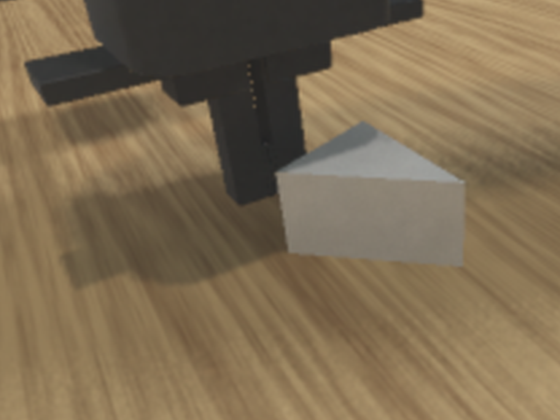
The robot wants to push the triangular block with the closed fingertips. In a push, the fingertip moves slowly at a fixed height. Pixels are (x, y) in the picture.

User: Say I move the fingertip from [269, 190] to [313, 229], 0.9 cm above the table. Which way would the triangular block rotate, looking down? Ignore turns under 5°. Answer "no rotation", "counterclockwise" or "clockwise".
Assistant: counterclockwise
